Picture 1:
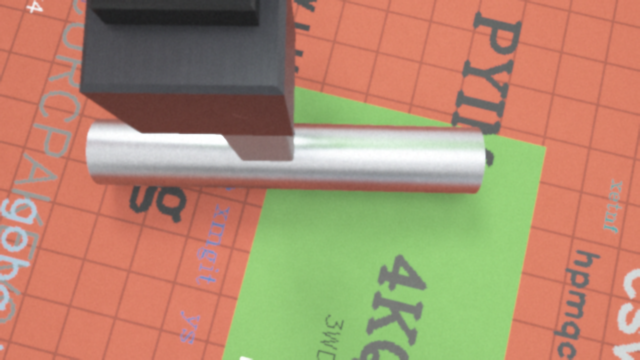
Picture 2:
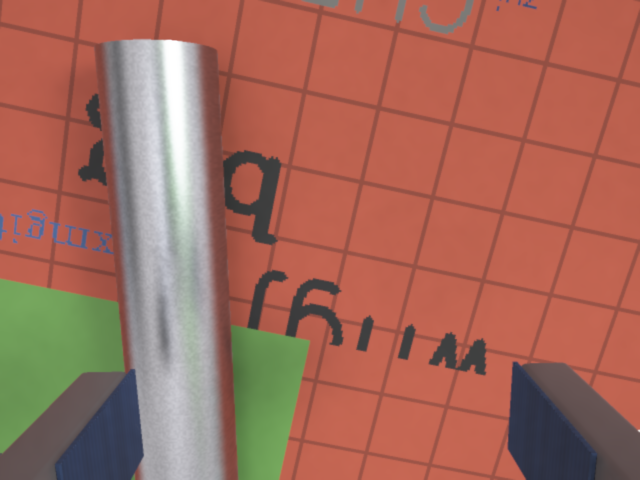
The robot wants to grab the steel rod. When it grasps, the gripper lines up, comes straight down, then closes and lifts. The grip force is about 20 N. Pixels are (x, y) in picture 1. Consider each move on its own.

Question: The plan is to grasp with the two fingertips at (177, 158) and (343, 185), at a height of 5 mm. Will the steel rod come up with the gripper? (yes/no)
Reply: no

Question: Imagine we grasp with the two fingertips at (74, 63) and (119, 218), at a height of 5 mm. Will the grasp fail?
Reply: Yes

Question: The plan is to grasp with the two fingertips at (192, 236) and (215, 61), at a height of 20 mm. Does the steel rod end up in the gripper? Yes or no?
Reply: No

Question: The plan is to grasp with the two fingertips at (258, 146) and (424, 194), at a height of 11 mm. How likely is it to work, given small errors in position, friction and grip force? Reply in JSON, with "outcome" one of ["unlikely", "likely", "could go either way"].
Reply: {"outcome": "unlikely"}

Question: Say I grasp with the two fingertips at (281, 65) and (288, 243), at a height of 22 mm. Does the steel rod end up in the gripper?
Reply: No.

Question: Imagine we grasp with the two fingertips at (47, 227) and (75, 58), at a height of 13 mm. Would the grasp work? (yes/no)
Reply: no

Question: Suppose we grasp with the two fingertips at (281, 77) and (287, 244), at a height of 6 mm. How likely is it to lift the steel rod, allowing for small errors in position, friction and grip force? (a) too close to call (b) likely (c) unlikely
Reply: b
